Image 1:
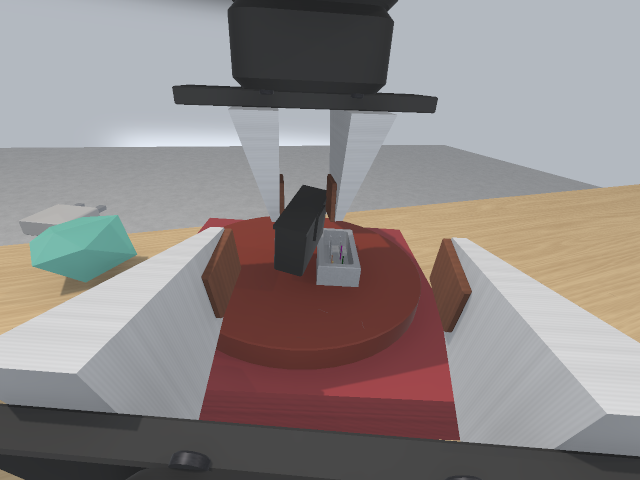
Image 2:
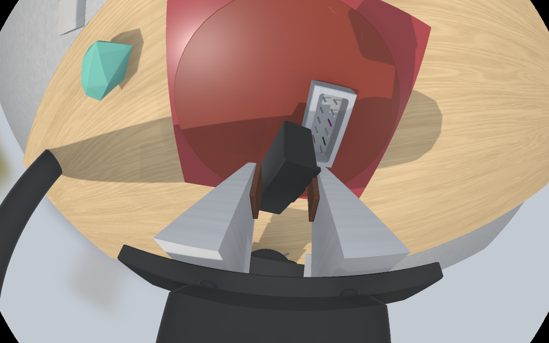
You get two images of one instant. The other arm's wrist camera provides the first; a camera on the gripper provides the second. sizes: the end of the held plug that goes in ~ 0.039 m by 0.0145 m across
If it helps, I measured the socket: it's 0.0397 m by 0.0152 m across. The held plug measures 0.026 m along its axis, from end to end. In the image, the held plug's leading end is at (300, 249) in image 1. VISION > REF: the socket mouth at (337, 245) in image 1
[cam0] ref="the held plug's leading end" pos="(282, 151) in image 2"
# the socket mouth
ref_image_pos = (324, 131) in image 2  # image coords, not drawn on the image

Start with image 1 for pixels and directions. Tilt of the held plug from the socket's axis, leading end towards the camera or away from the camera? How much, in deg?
Away, 10.5 deg

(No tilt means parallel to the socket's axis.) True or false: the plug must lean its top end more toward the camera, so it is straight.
False

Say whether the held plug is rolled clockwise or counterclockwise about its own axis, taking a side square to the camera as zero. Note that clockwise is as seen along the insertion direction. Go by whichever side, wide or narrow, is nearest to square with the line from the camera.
Clockwise

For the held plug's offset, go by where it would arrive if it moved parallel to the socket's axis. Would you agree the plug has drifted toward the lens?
Yes

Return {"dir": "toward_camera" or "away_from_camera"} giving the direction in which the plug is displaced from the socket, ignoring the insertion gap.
{"dir": "toward_camera"}

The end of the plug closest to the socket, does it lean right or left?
It leans left.

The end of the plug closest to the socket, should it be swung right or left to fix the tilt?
It should be swung right.

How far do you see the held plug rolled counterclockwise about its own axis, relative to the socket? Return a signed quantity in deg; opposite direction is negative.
-14.9

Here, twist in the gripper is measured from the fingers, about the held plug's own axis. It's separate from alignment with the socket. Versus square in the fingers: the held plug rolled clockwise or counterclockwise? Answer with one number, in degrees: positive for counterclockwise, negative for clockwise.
-22.9

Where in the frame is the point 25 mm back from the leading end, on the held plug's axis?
(304, 208)

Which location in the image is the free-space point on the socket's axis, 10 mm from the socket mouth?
(338, 229)

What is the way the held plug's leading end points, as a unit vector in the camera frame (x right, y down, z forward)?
[-0.11, 0.78, 0.62]

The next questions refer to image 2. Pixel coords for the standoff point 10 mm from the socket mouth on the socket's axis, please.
(328, 141)

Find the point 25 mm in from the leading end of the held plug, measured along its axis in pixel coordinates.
(282, 191)

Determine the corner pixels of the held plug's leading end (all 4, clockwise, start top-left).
(284, 119), (312, 129), (280, 175), (257, 169)

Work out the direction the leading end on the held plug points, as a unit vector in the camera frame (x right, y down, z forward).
[0.03, -0.78, 0.63]

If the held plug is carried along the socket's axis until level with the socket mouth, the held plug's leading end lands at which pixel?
(282, 147)

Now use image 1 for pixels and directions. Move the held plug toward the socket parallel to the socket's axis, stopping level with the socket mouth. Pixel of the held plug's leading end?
(300, 255)
